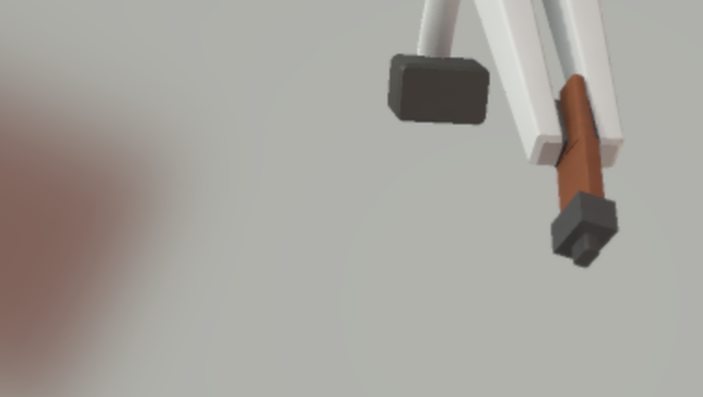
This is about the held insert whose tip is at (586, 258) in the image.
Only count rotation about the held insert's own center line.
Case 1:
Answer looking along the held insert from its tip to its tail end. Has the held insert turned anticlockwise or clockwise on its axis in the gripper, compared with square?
Clockwise
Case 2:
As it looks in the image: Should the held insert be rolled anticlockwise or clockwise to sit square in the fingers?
Anticlockwise
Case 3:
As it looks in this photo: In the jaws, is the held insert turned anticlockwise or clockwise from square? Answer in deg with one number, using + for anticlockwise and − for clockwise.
-14
